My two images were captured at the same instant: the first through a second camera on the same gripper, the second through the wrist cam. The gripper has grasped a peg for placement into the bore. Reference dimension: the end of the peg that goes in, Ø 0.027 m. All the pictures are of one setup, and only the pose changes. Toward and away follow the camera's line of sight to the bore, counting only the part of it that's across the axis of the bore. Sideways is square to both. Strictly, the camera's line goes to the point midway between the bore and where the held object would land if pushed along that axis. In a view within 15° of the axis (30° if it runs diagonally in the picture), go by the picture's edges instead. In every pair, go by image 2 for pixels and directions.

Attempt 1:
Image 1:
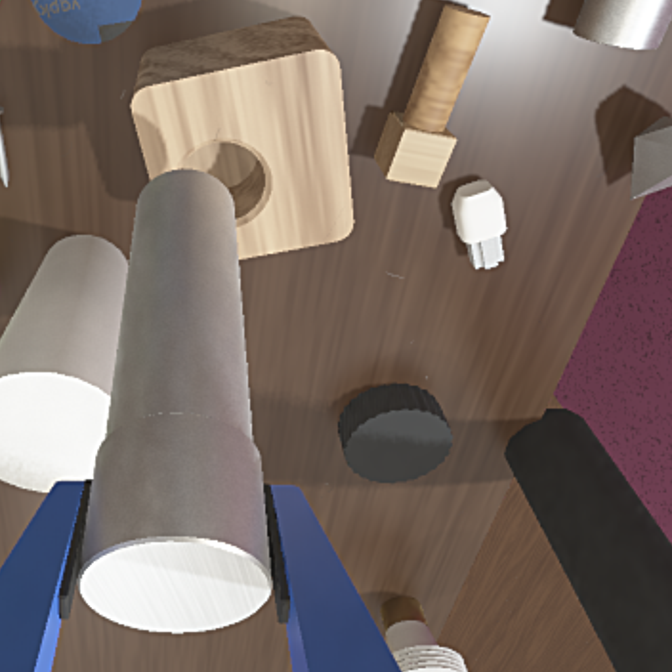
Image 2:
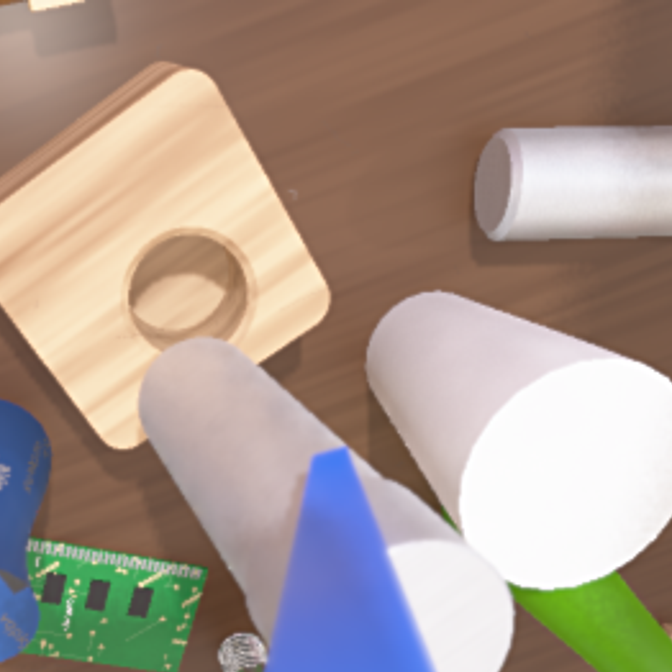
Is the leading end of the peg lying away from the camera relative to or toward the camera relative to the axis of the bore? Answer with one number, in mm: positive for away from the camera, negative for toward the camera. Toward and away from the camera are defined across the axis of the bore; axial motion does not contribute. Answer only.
10.7

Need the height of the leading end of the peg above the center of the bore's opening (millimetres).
30.2 mm

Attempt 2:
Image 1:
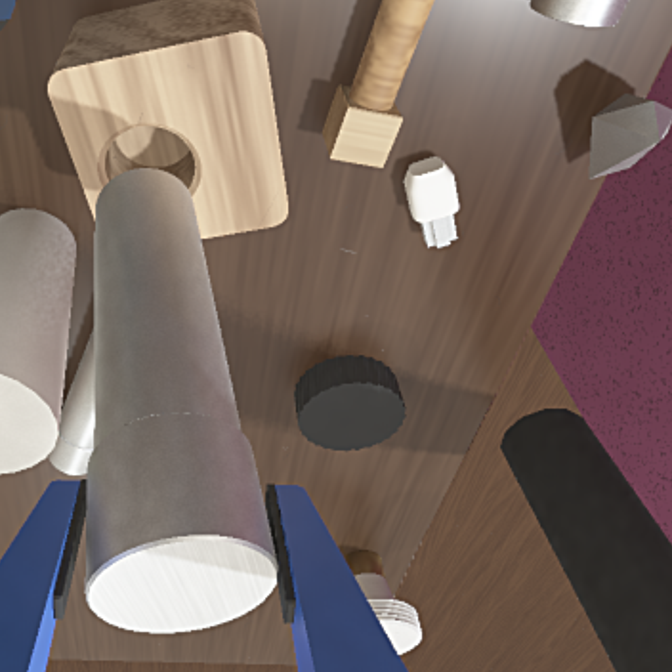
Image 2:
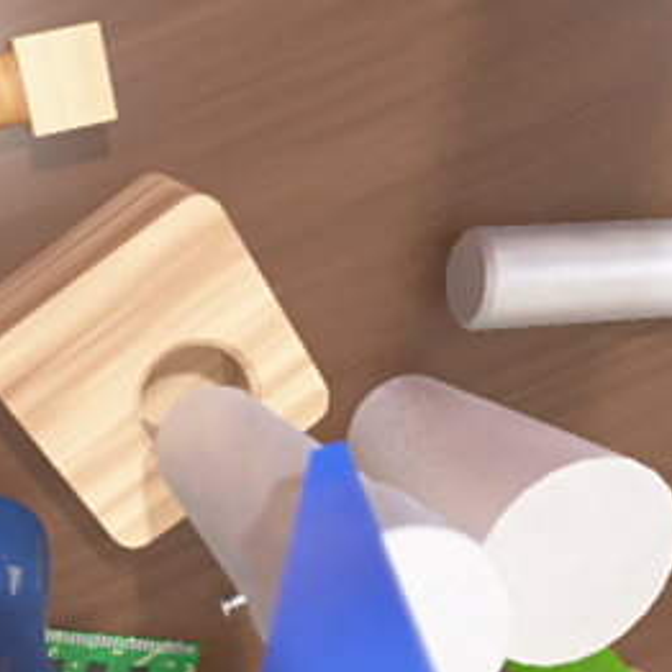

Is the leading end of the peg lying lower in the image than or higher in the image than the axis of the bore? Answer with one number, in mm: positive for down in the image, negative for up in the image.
1.0

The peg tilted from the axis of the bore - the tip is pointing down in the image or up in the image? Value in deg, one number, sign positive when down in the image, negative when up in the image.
6.5

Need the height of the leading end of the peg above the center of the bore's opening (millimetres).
26.1 mm

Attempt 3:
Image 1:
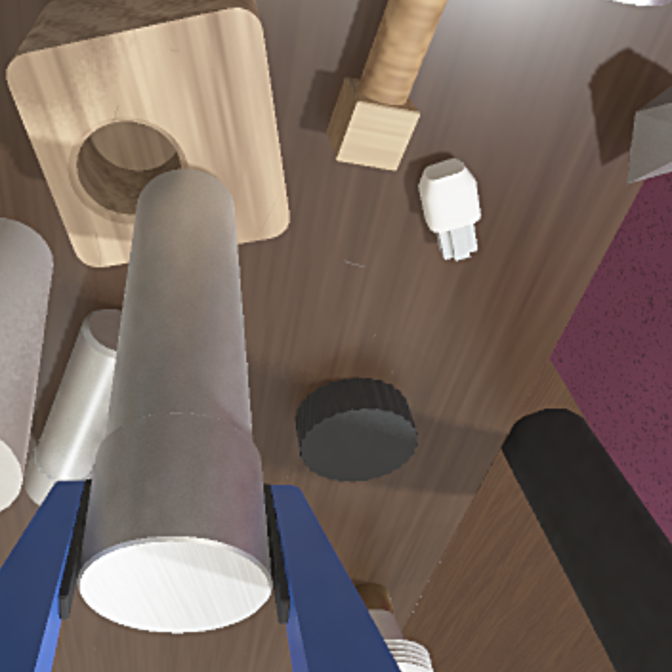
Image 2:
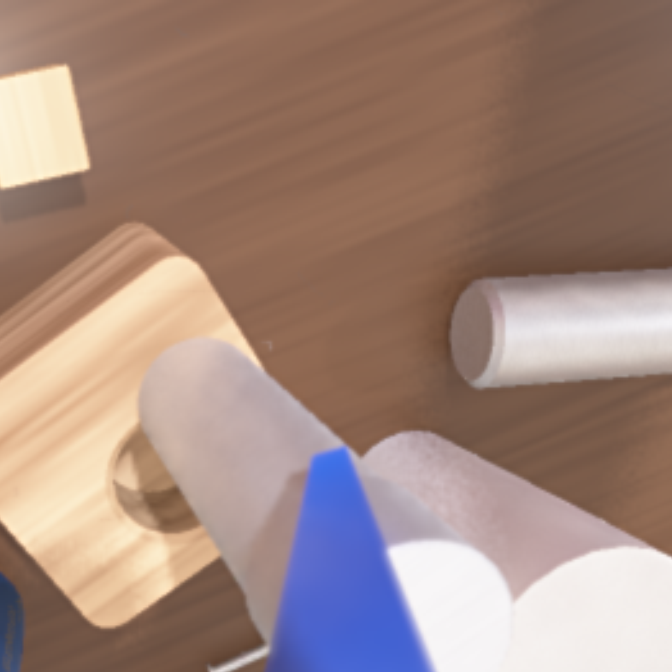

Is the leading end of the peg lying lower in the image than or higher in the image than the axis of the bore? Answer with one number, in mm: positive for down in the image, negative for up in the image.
-18.0

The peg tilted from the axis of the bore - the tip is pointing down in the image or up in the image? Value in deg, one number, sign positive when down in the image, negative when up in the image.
0.1

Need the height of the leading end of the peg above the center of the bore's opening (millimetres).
0.3 mm
